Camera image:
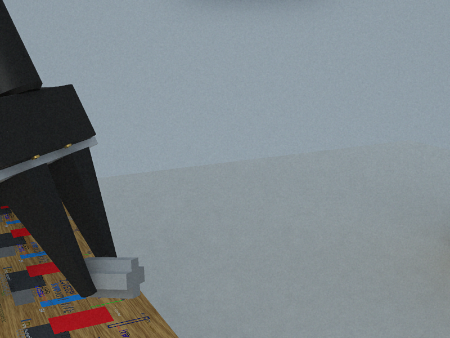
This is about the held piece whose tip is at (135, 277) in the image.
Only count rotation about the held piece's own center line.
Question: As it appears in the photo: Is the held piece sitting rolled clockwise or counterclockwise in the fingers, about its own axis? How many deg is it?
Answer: 11.2° clockwise

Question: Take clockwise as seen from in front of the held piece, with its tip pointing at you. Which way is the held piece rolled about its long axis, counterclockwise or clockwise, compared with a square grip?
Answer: clockwise

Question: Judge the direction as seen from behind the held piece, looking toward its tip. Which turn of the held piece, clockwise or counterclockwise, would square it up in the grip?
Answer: clockwise
